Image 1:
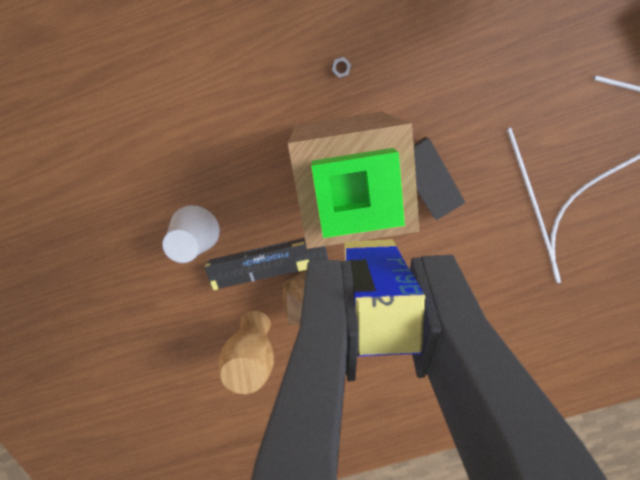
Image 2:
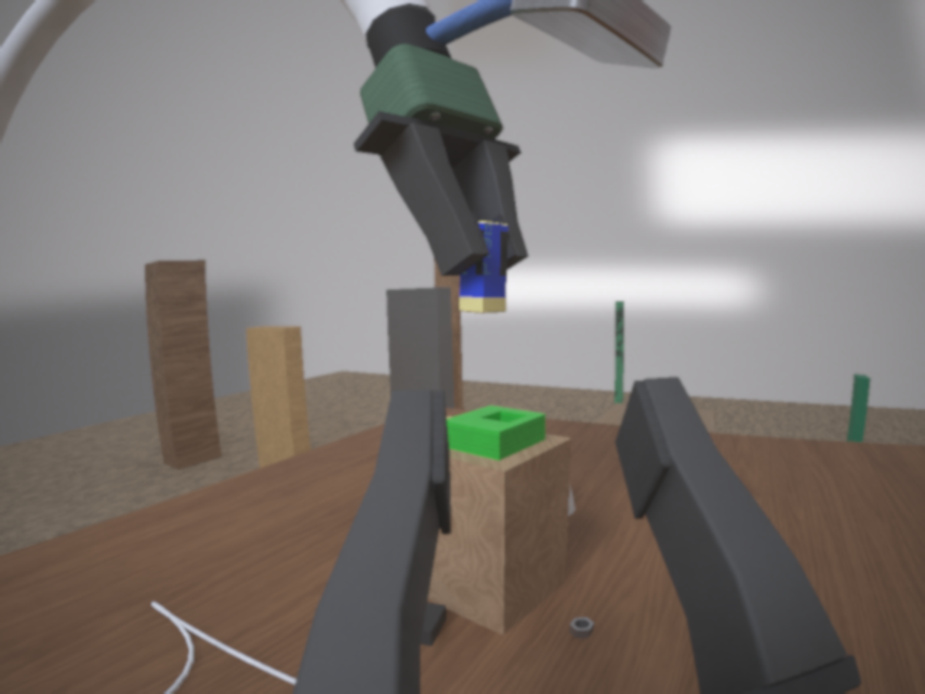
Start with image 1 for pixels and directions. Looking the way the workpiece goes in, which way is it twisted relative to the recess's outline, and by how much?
Clockwise, 6°
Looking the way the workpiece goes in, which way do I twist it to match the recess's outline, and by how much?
Counterclockwise, 6°
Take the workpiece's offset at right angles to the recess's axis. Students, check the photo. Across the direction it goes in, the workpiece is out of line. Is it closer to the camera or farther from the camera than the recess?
Farther
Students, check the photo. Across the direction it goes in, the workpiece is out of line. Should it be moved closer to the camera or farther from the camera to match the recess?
Closer
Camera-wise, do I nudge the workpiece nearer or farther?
nearer
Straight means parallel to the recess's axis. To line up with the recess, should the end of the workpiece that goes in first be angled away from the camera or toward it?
toward
